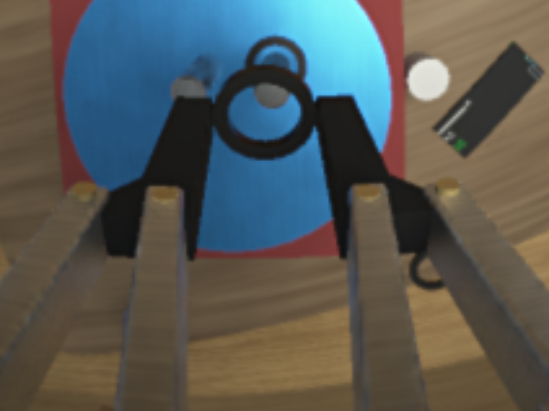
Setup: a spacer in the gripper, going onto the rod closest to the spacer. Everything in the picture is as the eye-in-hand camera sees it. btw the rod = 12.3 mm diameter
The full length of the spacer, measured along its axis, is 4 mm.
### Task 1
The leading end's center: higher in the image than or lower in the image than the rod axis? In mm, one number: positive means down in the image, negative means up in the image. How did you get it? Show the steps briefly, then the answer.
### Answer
Leading end at [264, 109], rod at [271, 92]
Gap along the axis ≈ 48.1 mm
Pushed straight on, it lands at [271, 75]
Its miss has a component of 16.6 px up in the image
Scale that way ≈ 2.85 px/mm
Offset = 16.6 / 2.85 = 5.8 mm
=> -5.8
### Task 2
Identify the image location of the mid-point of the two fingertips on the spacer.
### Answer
[264, 114]
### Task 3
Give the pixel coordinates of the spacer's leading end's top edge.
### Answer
[264, 63]
